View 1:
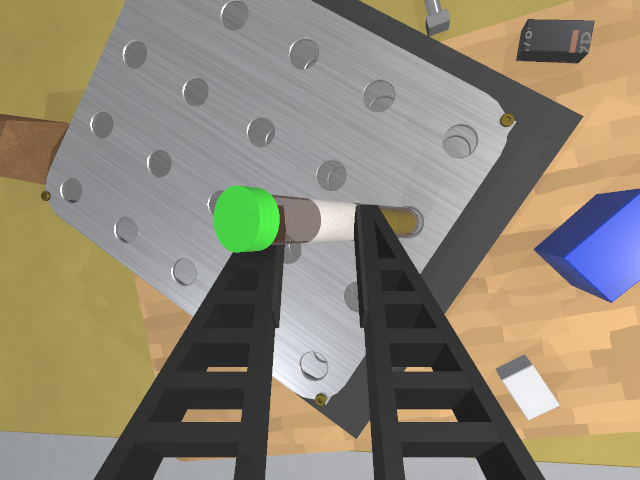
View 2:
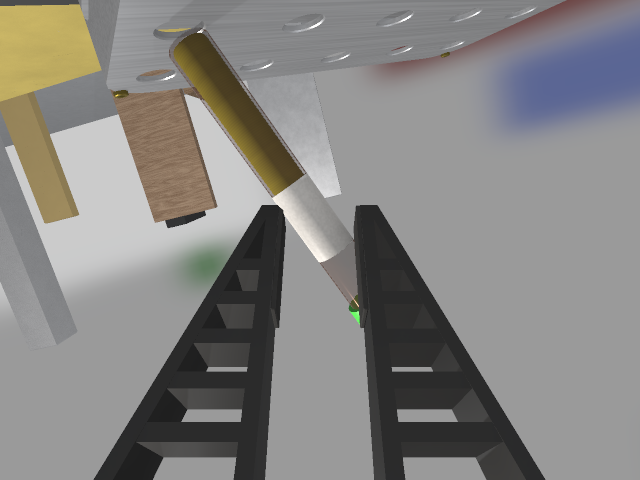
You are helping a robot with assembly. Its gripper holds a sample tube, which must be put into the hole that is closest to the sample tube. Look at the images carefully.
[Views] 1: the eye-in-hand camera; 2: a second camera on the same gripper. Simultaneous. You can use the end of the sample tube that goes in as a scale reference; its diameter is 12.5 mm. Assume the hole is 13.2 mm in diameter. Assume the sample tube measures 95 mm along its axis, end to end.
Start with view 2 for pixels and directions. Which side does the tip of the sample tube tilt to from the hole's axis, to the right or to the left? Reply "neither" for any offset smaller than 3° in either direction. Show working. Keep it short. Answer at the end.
Tip at [186, 42]
50 mm back along its center line: [294, 193]
If it were straight, that would be at [238, 219]
The difference has a component of 60.5 px to the right
At about 3.41 px/mm, that's 60.5 / 3.41 = 17.7 mm
Its rear end leans asin(17.7 / 50) = 21° that way, so its tip points to the left
Final answer: left

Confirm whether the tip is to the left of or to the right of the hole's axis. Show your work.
Tip at [186, 42], hole at [180, 30]
Gap along the axis ≈ 3.3 mm
Pushed straight in, it lands at [182, 29]
Its miss has a component of 2.8 px to the right
Scale that way ≈ 3.8 px/mm
Offset = 2.8 / 3.8 = 0.7 mm
Final answer: right

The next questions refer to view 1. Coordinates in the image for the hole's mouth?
[407, 222]

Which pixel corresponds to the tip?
[405, 222]

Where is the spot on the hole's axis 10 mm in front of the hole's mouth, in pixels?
[406, 222]

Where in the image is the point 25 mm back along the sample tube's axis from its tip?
[378, 222]

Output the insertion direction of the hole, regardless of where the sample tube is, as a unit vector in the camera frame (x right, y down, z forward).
[0.24, -0.05, 0.97]

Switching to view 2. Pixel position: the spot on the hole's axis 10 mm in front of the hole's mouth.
[191, 68]

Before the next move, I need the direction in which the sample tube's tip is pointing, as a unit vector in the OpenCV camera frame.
[-0.58, -0.80, -0.18]

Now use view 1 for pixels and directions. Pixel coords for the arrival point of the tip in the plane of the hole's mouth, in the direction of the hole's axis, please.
[405, 222]

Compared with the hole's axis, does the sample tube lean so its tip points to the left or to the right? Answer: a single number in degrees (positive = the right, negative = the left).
21
